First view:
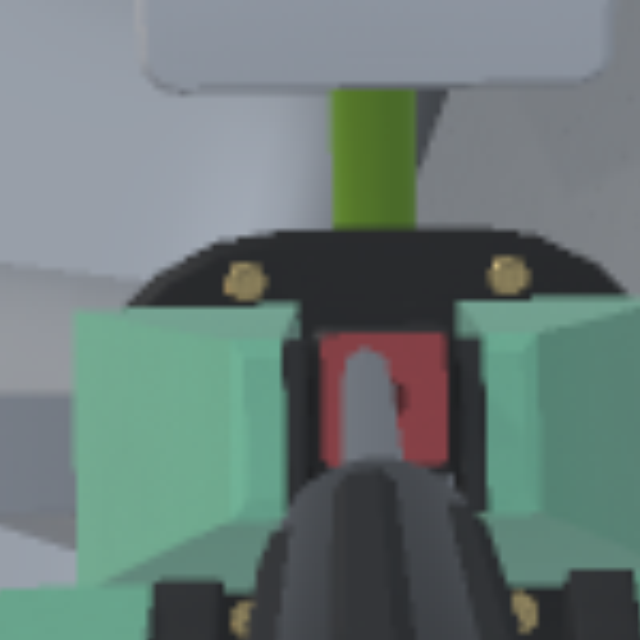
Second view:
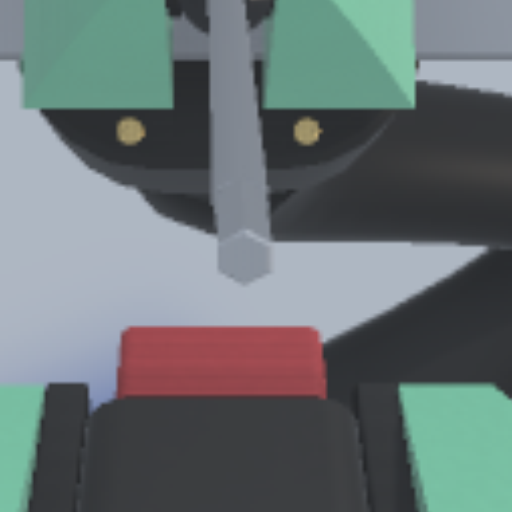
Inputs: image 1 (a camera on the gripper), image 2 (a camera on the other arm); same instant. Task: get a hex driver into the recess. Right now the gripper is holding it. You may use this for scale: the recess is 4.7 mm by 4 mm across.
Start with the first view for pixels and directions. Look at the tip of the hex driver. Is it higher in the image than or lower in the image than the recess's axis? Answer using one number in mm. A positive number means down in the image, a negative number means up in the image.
-1.9

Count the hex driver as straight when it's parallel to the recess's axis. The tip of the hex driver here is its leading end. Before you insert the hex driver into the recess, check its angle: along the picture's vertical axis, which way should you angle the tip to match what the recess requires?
Down

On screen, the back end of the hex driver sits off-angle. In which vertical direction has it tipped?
Down

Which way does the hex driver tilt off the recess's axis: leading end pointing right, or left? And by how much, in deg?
1 degree left

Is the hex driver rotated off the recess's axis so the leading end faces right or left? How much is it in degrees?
1 degree left
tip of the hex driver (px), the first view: (365, 369)
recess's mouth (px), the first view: (384, 398)
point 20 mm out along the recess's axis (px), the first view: (386, 386)
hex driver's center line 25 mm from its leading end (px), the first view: (368, 411)
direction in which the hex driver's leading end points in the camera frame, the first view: [-0.02, -0.08, 1.00]
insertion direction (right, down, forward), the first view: [-0.01, 0.12, 0.99]
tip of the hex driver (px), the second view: (244, 258)
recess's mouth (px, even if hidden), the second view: (220, 406)
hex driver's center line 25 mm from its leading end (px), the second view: (236, 139)
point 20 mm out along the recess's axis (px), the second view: (218, 226)
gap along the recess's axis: 13.1 mm
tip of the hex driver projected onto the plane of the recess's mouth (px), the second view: (249, 382)
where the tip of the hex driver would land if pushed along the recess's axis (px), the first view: (366, 378)

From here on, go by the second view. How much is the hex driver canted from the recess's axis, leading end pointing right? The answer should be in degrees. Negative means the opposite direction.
+1
